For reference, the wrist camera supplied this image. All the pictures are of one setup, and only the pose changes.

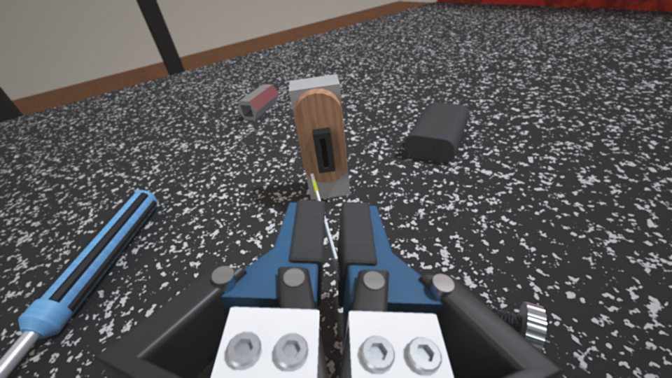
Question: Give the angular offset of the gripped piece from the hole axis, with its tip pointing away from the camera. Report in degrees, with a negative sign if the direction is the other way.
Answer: 0

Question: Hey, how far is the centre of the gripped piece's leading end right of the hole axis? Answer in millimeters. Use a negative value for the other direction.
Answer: -5.0

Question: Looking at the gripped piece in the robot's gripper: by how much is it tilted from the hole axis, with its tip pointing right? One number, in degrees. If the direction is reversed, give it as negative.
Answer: -8

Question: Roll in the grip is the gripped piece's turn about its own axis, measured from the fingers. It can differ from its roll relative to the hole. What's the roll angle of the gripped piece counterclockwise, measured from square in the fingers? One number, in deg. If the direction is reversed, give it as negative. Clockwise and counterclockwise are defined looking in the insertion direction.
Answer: 11
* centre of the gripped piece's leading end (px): [315, 188]
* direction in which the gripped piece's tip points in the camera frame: [-0.21, -0.60, 0.77]

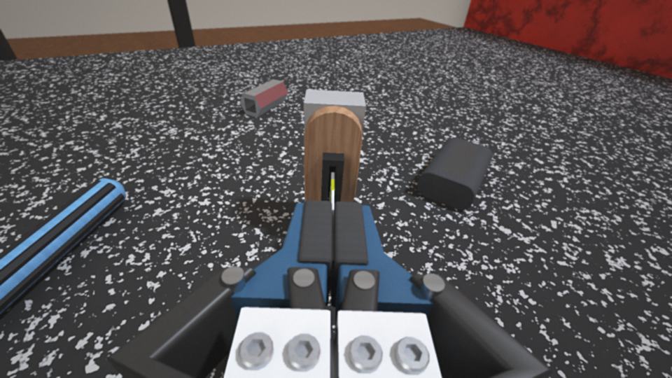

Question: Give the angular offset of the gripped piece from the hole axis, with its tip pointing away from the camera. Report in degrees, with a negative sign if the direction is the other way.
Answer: 0

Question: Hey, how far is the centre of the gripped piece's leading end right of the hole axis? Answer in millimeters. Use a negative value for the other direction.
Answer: 0.0

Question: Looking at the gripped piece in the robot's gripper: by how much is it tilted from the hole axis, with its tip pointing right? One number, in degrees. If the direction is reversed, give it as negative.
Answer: 0

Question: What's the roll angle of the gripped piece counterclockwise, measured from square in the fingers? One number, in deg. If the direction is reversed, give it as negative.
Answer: 0
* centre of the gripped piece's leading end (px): [331, 187]
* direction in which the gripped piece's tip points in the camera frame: [0.01, -0.62, 0.78]

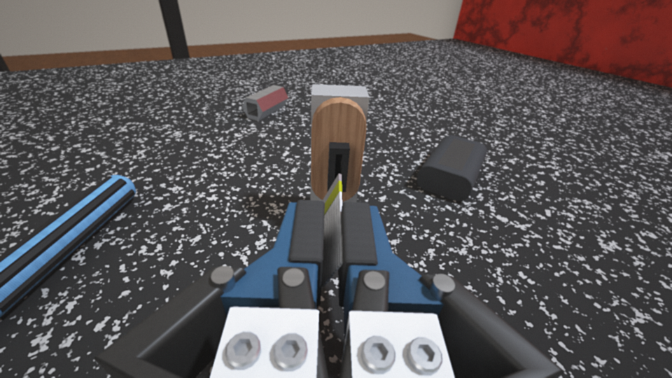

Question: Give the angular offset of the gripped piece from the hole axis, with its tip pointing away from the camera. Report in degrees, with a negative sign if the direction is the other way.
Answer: -2

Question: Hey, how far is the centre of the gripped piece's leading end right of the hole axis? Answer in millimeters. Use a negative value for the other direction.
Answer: -2.6

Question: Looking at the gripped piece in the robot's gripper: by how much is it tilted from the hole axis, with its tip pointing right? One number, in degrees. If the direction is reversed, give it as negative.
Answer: 1

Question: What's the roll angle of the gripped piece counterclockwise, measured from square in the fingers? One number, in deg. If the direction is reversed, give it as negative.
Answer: -23
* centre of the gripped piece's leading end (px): [331, 187]
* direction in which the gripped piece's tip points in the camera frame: [0.01, -0.62, 0.78]

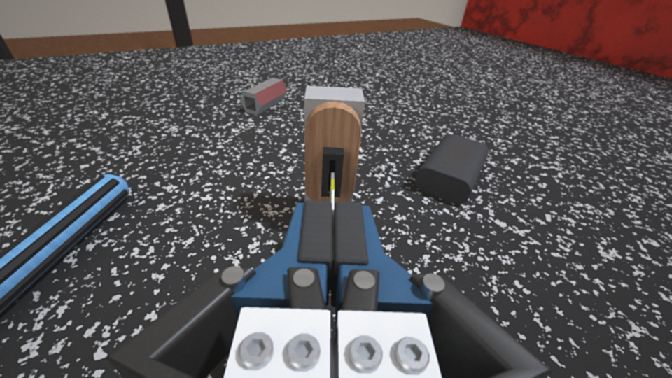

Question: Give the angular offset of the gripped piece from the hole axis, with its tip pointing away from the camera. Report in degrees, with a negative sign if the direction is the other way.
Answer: 0

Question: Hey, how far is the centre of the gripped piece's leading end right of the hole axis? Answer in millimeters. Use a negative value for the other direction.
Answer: 0.0

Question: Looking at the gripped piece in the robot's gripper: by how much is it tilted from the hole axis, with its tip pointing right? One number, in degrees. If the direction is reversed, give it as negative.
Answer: 0

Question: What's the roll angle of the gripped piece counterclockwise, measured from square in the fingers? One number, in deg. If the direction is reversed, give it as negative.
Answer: 0
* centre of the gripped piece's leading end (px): [331, 187]
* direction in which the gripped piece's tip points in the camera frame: [0.01, -0.62, 0.78]

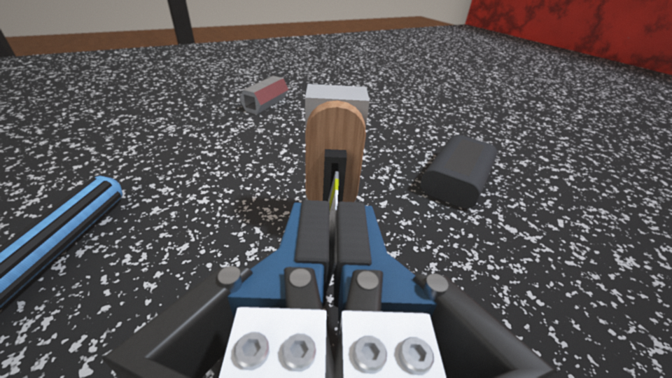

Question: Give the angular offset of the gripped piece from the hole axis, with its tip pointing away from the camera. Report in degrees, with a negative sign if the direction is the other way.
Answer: -2

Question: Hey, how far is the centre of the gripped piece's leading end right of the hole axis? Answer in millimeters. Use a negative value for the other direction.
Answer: -0.3

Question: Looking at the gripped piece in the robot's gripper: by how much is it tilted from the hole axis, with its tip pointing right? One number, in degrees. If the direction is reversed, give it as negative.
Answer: 1

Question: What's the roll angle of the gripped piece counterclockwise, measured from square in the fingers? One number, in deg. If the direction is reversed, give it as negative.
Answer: -8
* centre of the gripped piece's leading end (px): [333, 185]
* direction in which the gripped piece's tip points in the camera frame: [0.03, -0.65, 0.76]

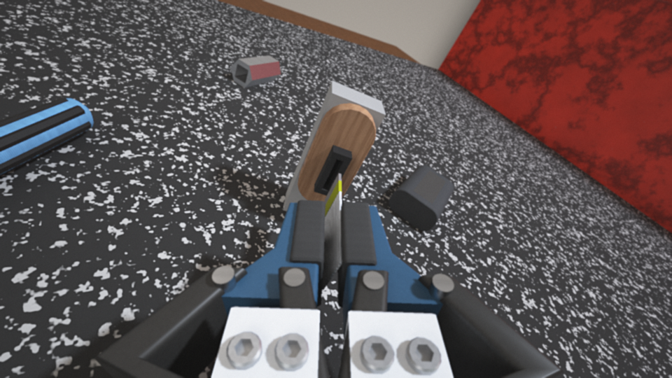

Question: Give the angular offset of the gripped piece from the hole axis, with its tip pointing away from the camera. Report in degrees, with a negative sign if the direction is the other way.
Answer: 0

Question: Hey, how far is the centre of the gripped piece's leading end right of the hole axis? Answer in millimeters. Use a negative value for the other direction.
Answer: 0.2

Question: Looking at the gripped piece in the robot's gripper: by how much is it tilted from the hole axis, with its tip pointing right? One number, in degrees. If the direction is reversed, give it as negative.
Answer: 0

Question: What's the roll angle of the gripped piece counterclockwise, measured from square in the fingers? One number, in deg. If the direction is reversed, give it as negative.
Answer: -19
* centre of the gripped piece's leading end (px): [332, 187]
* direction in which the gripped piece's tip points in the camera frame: [0.01, -0.62, 0.78]
